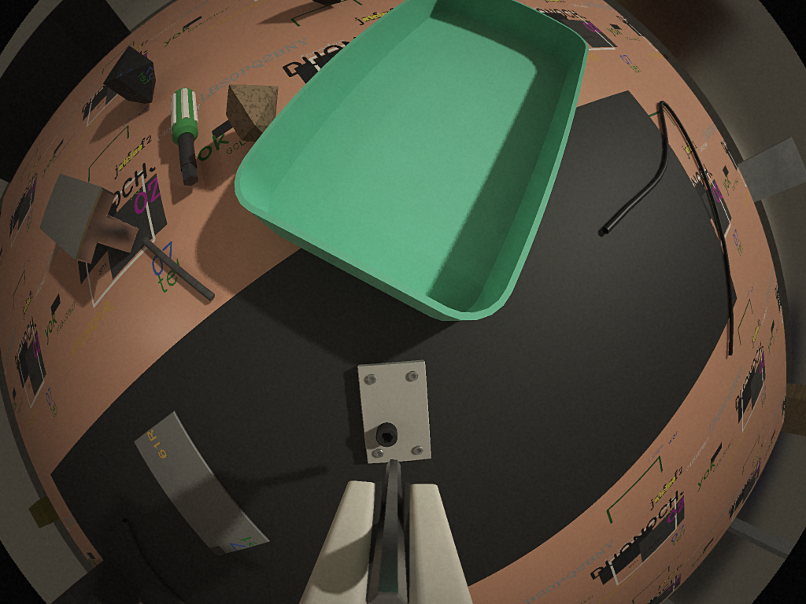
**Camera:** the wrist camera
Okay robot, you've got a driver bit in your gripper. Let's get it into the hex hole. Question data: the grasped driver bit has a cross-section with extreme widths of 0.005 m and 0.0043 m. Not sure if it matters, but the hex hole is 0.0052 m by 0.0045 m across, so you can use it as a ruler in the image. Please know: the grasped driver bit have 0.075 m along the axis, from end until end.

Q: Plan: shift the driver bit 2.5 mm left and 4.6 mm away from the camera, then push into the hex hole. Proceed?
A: Not yet. That move goes the wrong way. Swing the driver bit's tail end 12 degrees away from the camera, pivoting on its tip. Roll it 7 degrees counterclockwise, as seen from its tail end. Move the driver bit 2.5 mm left and 4.6 mm towards the camera. Then guide it straight in.
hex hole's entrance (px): (386, 437)
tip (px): (393, 464)
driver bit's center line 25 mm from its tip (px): (392, 487)
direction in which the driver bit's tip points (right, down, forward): [-0.01, 0.30, 0.95]
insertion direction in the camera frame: [-0.03, 0.09, 1.00]
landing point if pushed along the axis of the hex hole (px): (393, 447)
